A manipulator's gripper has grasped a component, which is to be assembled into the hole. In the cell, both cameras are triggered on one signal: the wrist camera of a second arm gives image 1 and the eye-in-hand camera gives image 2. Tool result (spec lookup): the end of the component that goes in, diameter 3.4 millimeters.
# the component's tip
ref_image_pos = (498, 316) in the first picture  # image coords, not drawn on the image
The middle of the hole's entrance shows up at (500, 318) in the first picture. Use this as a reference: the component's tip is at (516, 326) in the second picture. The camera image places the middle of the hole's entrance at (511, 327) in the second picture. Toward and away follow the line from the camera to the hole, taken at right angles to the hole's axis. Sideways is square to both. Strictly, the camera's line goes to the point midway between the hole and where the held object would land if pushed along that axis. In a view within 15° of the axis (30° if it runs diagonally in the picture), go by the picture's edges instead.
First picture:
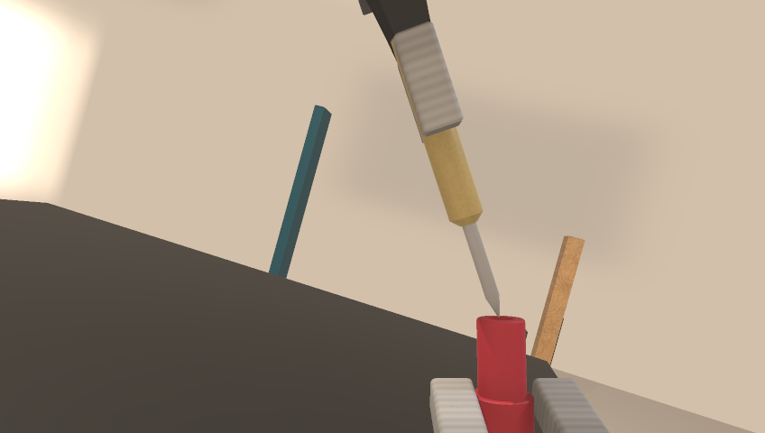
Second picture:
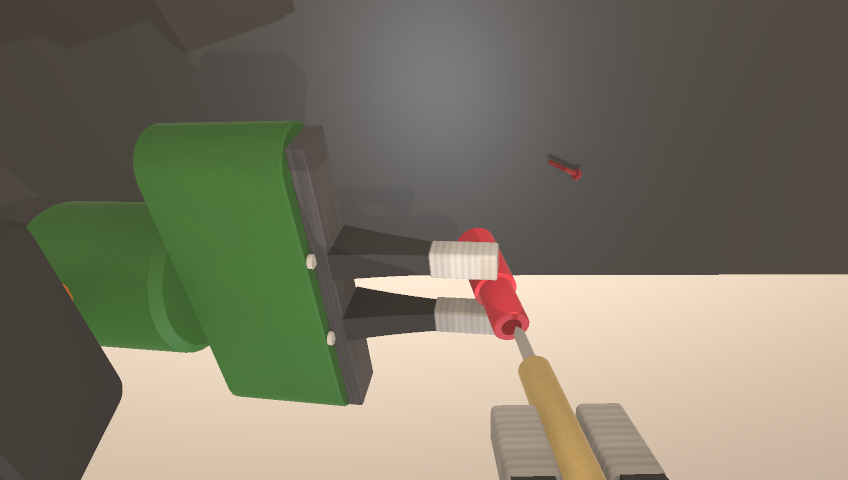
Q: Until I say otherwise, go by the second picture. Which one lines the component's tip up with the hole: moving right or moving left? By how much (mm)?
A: 1 mm left

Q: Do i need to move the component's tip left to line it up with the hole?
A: yes

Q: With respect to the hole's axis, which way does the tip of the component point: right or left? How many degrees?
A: 1° right

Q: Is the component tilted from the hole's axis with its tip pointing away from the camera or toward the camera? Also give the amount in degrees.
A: 20° away

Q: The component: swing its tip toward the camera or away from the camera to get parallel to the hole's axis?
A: toward
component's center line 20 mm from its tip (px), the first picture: (473, 238)
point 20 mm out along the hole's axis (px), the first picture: (498, 235)
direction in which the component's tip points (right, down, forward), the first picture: [0.32, 0.95, 0.04]
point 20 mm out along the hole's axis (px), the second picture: (533, 377)
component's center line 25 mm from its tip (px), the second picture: (534, 368)
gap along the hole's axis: 0 mm
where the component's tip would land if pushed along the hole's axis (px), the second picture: (516, 326)
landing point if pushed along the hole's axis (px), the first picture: (498, 317)
